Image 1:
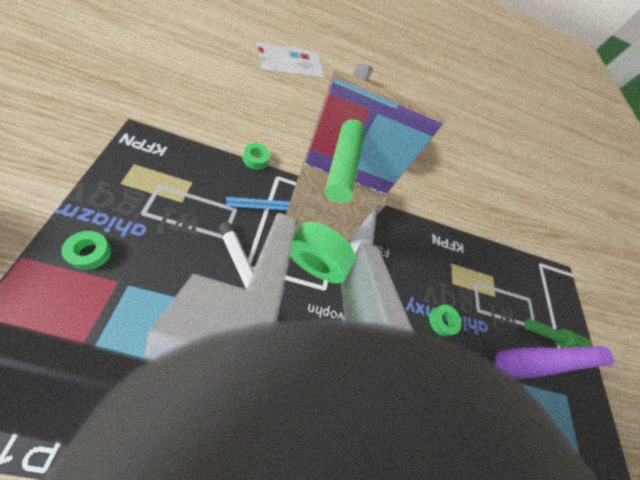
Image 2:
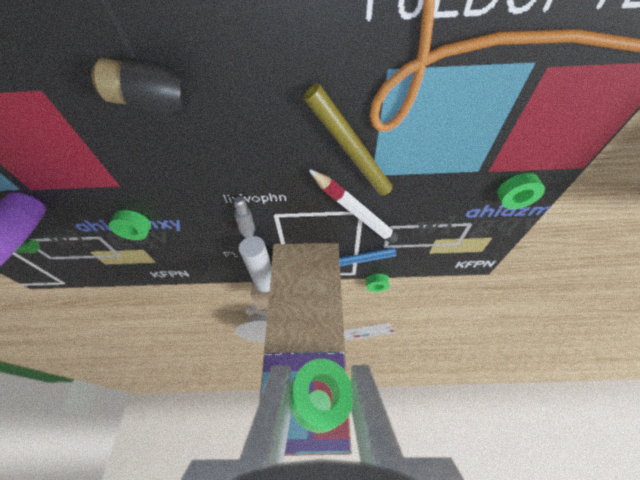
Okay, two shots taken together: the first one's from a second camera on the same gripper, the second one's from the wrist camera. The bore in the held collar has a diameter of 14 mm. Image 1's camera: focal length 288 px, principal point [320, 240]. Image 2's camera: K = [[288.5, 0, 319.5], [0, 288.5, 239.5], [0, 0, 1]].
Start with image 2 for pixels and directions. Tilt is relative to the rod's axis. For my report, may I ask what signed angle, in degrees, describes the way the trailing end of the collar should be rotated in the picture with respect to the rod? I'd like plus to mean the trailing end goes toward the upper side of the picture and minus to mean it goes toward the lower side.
-6°

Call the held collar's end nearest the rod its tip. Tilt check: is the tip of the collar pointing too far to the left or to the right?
left

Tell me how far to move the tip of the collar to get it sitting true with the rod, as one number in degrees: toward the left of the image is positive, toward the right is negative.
-16°

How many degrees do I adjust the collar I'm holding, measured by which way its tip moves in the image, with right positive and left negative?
16°
